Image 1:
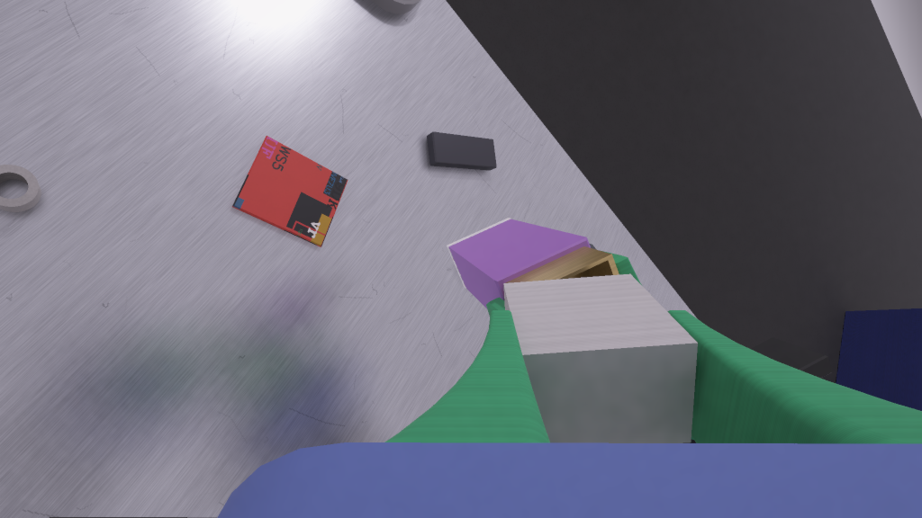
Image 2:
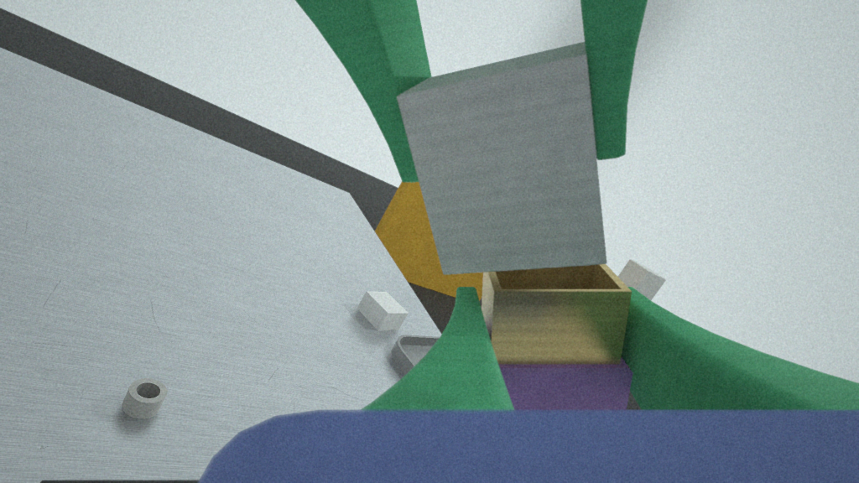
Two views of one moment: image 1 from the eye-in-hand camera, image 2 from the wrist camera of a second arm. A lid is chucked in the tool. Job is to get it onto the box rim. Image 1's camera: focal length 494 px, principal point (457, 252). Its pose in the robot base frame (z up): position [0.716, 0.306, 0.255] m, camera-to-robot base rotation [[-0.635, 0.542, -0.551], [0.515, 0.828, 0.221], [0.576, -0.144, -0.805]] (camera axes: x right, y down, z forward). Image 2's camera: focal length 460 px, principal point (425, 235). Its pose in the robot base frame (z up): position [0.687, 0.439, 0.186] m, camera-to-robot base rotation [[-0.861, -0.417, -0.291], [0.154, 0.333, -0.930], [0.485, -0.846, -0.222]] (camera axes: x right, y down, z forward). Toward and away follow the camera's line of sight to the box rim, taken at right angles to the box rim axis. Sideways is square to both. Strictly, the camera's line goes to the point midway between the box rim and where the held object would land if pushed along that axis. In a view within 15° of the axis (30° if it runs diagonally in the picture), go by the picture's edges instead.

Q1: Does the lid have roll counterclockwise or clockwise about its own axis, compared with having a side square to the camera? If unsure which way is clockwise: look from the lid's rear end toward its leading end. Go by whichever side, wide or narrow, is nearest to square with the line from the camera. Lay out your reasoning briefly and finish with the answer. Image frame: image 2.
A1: Across its leading end, its midline runs from (455, 251) to (604, 238)
Square to the camera, that would run from (453, 256) to (602, 232)
So it's rolled about 10° clockwise
Answer: clockwise
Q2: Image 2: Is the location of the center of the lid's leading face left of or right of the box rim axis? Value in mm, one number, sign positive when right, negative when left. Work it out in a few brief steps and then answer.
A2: Leading end at (525, 245), box rim at (551, 273)
Gap along the axis ≈ 5.9 mm
Pushed straight on, it lands at (523, 272)
Its miss has a component of 28.5 px left
Scale that way ≈ 5.11 px/mm
Offset = 28.5 / 5.11 = 5.6 mm
Answer: -5.6
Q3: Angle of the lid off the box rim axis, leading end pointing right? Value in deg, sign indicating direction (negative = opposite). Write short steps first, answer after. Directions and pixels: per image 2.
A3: Leading end at (525, 245)
30 mm back along its center line: (498, 92)
If it were straight, that would be at (537, 86)
The difference has a component of 37.1 px left
At about 5.82 px/mm, that's 37.1 / 5.82 = 6.4 mm
Its rear end leans asin(6.4 / 30) = 12° that way, so its leading end points right
Answer: 12
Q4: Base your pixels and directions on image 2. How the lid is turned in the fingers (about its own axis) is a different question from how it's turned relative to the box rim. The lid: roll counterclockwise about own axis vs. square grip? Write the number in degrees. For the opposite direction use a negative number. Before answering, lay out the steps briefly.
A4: Across its leading end, its midline runs from (455, 251) to (604, 238)
Square in the fingers, that would run from (456, 248) to (604, 241)
So it's rolled about 5° counterclockwise
Answer: 5
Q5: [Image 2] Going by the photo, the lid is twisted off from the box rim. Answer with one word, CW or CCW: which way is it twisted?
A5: CW
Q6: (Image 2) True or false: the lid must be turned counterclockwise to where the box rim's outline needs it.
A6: True
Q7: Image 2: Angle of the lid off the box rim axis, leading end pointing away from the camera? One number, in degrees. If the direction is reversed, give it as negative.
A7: 8
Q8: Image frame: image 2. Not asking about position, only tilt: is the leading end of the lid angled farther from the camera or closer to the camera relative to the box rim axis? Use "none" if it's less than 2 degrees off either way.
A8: farther
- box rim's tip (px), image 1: (578, 303)
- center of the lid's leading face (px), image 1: (567, 316)
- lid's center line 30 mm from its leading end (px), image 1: (601, 387)
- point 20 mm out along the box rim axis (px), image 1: (618, 325)
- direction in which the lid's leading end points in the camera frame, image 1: [0.01, -0.30, 0.96]
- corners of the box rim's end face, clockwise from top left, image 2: (483, 258), (601, 258), (631, 291), (494, 291)
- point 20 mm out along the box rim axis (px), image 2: (561, 175)
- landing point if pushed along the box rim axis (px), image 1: (557, 310)
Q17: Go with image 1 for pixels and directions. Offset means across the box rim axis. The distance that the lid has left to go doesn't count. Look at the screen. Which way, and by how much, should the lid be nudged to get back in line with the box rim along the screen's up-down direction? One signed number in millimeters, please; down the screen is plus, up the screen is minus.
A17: -4.2 mm
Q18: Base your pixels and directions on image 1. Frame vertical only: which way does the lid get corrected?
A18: Toward the top
